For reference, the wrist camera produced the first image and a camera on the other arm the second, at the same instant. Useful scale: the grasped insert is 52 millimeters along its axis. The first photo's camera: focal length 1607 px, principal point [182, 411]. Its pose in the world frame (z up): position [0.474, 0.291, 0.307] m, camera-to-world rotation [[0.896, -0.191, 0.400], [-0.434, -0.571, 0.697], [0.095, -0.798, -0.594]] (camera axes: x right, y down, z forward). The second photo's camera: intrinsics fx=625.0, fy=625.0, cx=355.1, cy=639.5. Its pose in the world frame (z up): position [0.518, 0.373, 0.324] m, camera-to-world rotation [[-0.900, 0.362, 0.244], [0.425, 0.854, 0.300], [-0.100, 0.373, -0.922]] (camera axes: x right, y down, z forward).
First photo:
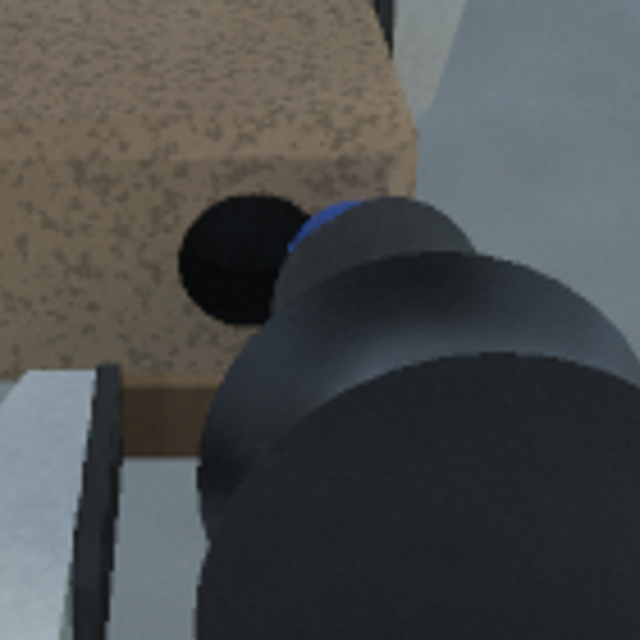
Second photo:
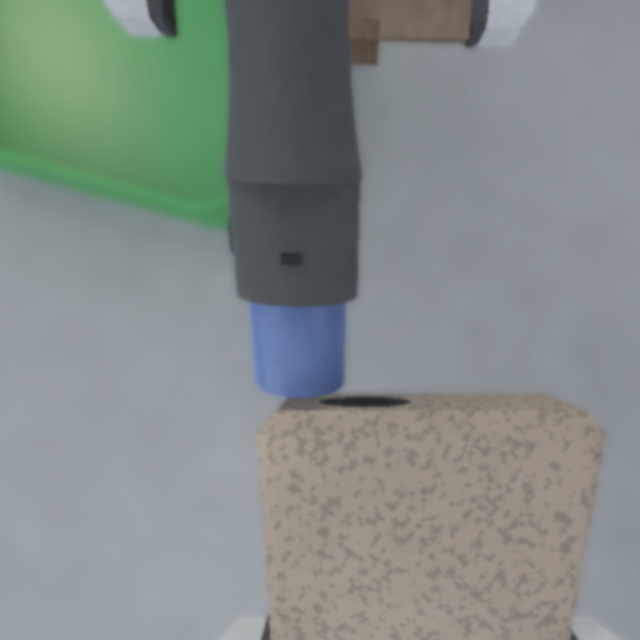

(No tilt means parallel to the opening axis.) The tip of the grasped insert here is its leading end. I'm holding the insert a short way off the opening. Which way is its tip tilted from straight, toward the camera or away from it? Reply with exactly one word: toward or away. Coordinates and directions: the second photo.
away
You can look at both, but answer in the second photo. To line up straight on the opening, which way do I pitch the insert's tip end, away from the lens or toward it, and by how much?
Toward the lens, 12°
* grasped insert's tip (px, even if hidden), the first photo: [358, 270]
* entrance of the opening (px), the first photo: [252, 262]
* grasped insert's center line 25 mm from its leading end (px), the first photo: [399, 390]
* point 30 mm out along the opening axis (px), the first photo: [278, 512]
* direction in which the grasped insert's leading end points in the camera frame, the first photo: [0.01, -0.34, 0.94]
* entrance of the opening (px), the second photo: [364, 401]
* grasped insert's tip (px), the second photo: [300, 383]
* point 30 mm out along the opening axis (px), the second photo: [366, 46]
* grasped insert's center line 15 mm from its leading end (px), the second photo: [295, 220]
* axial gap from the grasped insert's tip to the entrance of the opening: 1.9 mm
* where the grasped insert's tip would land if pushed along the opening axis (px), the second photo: [301, 401]
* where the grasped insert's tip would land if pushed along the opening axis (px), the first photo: [355, 258]
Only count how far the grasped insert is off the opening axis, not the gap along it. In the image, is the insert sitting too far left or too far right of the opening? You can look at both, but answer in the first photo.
Right
